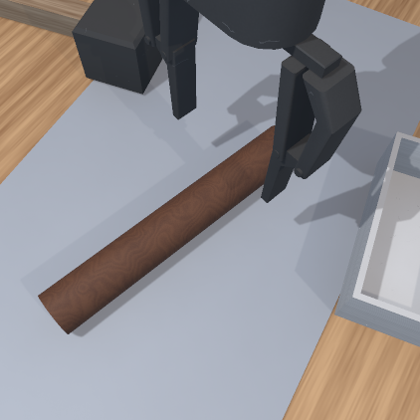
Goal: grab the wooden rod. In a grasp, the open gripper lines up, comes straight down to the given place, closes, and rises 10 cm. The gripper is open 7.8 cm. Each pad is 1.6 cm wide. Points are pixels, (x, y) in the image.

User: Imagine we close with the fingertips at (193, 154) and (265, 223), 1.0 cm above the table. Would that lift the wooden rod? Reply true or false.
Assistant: true
